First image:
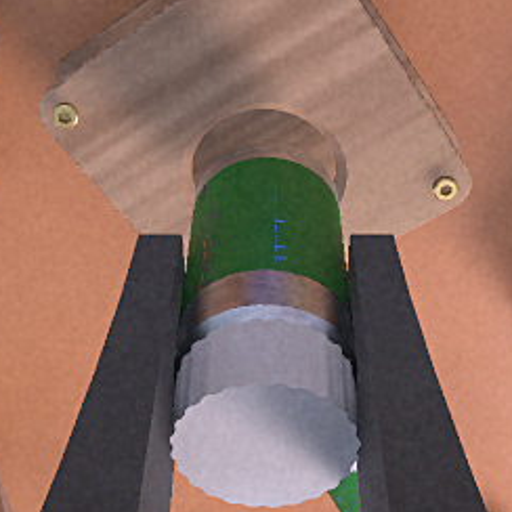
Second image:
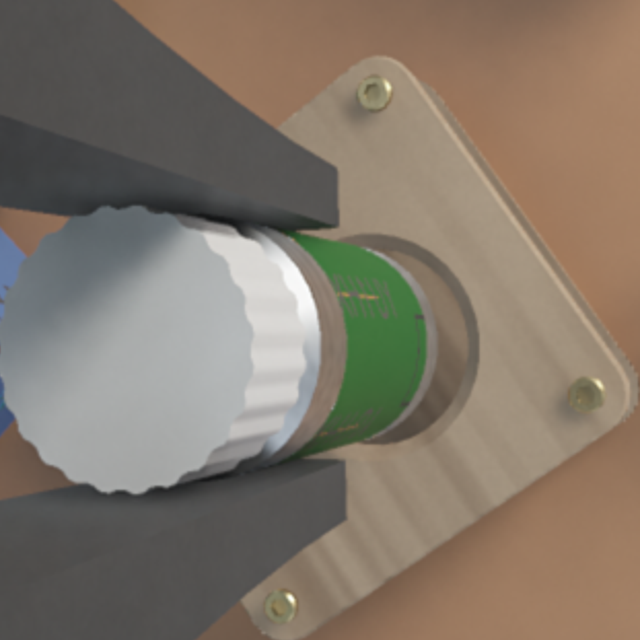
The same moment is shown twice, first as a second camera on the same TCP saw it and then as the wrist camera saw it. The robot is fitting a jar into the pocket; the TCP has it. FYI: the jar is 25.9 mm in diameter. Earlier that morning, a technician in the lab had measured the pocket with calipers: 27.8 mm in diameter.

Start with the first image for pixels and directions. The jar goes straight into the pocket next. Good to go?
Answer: Yes. It's lined up and straight, so push it straight in.
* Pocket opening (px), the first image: (263, 177)
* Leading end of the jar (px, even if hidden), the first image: (266, 199)
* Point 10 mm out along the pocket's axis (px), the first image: (263, 206)
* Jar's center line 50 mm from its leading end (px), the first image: (265, 396)
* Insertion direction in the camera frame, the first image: [0.00, -0.55, 0.83]
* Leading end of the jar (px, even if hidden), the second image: (347, 343)
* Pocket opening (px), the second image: (368, 347)
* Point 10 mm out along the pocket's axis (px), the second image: (345, 348)
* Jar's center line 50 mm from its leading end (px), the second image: (174, 348)
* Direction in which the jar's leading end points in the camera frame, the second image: [0.28, -0.02, 0.96]
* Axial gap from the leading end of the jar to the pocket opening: 8.3 mm
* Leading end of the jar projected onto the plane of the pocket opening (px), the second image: (366, 343)
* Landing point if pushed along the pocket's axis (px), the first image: (266, 175)
